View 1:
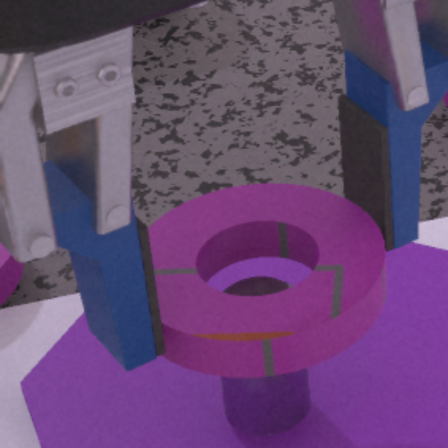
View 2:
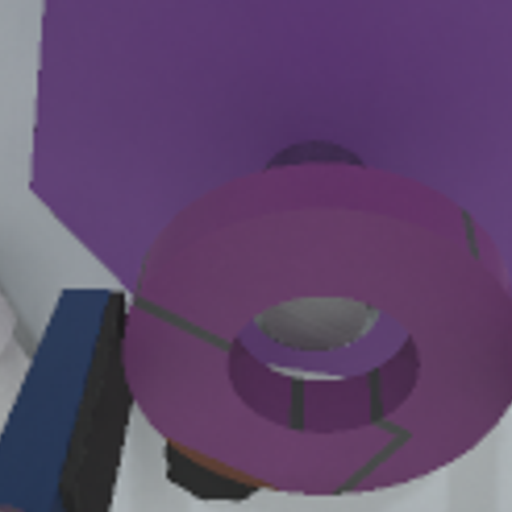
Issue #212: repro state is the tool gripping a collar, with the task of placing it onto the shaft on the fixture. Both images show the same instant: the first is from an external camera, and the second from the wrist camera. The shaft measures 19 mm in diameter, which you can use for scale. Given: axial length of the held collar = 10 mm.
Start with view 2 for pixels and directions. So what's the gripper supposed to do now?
It's lined up and straight, so slide it straight on.
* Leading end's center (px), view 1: (261, 294)
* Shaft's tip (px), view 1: (256, 298)
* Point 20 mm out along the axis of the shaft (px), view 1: (249, 224)
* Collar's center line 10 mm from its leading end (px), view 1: (258, 257)
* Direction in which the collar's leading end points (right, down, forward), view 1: [-0.05, 0.83, 0.55]
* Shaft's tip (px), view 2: (314, 313)
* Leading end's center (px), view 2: (323, 317)
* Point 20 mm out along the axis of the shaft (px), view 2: (314, 420)
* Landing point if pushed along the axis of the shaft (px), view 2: (323, 314)
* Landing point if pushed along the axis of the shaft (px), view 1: (261, 296)
